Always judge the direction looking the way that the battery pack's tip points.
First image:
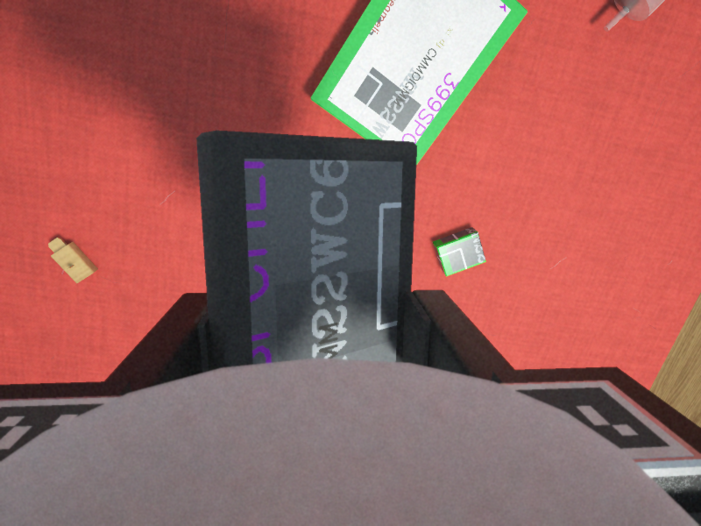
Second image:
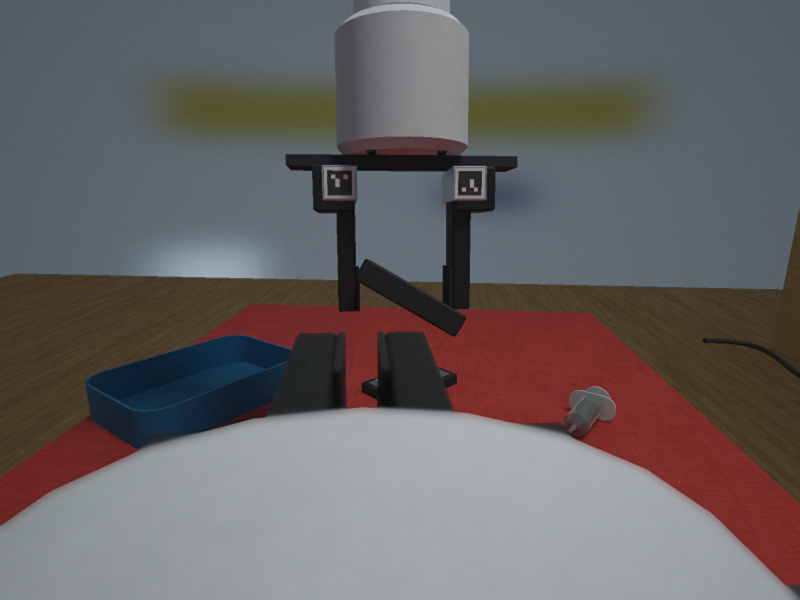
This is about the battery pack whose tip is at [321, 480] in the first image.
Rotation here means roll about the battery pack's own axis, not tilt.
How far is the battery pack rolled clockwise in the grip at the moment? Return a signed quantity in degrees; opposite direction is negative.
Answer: -31.0
